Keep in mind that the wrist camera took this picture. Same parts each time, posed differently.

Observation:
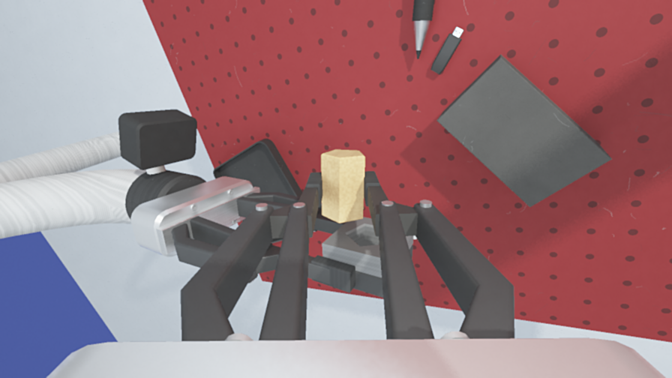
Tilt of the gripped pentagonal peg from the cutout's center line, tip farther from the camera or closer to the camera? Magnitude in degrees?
1° closer
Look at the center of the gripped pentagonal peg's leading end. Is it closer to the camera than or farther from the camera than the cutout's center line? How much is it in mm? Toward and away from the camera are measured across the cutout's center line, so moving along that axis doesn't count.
9.1 mm farther
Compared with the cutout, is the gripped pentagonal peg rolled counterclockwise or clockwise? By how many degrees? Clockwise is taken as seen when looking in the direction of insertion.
16° counterclockwise
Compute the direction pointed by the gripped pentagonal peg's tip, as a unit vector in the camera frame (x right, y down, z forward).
[0.00, 0.95, 0.32]

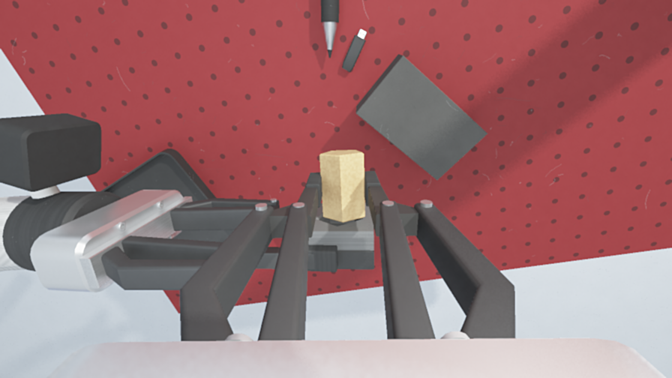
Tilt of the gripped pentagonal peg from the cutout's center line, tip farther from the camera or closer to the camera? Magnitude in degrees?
4° closer
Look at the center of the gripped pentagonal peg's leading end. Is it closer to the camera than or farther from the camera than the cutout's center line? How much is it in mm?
2.0 mm closer
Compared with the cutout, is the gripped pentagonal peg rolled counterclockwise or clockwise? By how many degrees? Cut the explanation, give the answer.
0°
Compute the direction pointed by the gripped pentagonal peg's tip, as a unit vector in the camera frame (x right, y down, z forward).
[0.05, 0.97, 0.25]

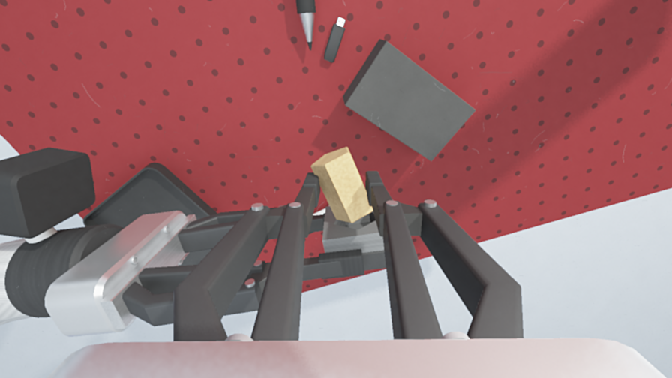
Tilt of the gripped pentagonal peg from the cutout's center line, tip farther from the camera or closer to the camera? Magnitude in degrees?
1° closer
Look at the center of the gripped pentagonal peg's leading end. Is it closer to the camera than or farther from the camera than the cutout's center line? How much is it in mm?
0.5 mm farther
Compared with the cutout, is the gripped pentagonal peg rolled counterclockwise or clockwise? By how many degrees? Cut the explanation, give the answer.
14° clockwise
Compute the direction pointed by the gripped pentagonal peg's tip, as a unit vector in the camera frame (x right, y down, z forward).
[0.40, 0.86, 0.33]

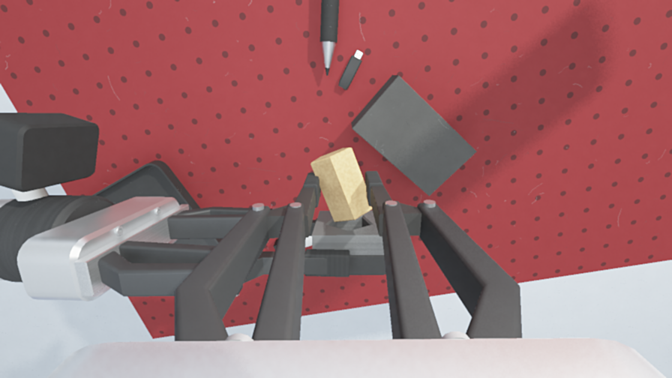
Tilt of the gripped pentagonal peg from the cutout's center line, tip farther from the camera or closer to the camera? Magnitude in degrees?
1° closer
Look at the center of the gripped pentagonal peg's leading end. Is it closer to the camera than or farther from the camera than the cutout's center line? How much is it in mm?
1.2 mm closer
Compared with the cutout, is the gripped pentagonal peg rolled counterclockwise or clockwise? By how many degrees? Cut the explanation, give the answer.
2° counterclockwise
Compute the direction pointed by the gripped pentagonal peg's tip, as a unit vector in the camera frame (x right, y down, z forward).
[0.36, 0.91, 0.20]

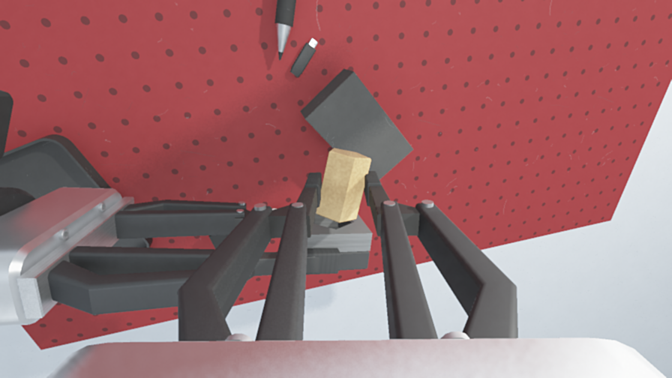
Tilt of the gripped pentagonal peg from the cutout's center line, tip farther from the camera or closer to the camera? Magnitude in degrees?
2° closer
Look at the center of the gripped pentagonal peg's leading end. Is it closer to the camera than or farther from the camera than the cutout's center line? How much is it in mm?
6.3 mm closer
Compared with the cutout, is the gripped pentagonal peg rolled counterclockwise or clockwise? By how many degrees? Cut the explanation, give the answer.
2° clockwise
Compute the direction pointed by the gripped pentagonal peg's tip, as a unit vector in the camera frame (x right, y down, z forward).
[-0.22, 0.94, 0.26]

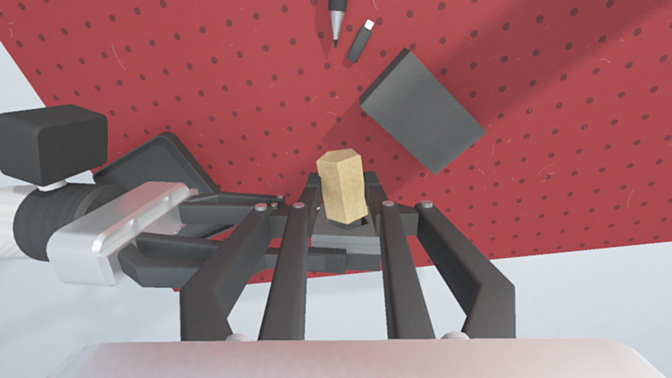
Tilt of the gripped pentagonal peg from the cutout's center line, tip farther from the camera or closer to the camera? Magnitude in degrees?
2° farther
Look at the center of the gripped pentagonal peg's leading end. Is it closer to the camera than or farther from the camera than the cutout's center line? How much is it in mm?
4.3 mm closer
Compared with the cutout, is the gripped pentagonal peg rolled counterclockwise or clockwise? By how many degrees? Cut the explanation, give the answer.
2° counterclockwise
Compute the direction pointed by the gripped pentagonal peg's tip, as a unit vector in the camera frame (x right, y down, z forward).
[0.15, 0.90, 0.41]

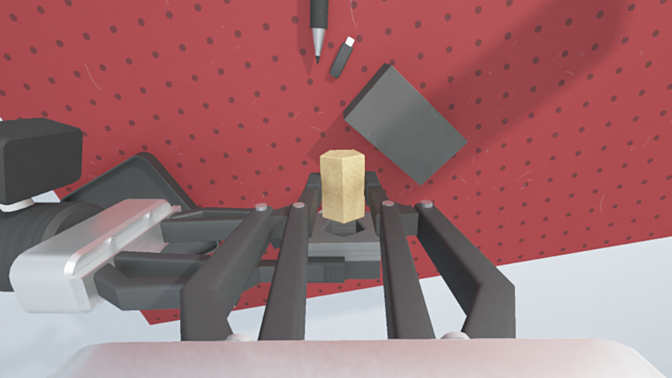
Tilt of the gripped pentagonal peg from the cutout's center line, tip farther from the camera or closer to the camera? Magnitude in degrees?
0°
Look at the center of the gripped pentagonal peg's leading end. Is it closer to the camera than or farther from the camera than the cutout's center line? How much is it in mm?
0.0 mm
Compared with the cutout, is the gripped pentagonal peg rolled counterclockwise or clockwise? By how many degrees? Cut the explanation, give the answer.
0°
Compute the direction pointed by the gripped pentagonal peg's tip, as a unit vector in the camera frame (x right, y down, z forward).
[0.03, 0.95, 0.32]

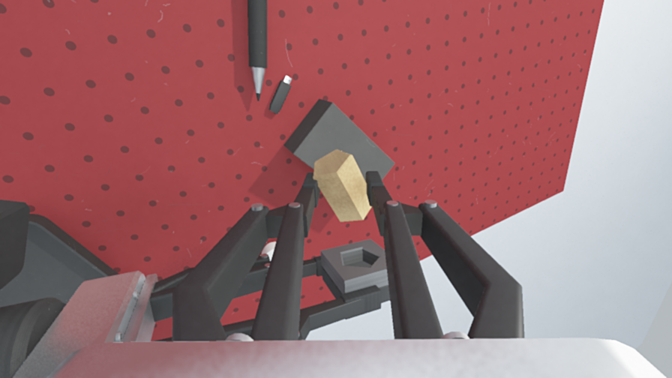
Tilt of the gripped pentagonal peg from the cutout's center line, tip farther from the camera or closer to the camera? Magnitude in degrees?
23° farther
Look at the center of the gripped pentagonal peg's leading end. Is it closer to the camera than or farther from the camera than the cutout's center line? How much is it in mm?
3.7 mm closer
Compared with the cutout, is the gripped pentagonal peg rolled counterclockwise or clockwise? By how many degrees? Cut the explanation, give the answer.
9° clockwise
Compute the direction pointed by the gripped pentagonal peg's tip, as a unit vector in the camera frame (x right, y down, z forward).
[0.41, 0.71, 0.57]
